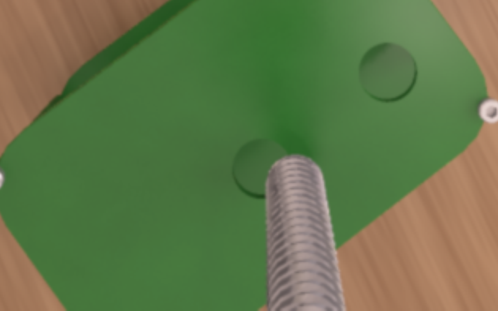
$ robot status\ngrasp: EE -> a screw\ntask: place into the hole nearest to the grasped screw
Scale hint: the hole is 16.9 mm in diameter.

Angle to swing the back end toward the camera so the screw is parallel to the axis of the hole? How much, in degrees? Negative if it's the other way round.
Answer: 2
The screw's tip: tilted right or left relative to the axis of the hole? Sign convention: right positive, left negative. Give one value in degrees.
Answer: 0
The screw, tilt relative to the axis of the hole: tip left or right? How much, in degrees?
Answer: 0°
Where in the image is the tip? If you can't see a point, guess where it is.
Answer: (294, 181)
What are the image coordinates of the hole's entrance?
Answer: (261, 168)
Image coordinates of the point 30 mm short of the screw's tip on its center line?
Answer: (302, 269)
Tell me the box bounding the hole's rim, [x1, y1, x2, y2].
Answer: [232, 138, 291, 199]
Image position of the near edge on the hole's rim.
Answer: (260, 138)
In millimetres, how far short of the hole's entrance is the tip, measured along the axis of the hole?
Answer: 6.9 mm
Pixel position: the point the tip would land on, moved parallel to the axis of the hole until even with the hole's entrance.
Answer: (293, 167)
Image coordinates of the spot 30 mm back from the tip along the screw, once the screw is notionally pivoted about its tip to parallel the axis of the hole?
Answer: (302, 263)
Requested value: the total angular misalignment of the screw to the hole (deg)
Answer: 2°
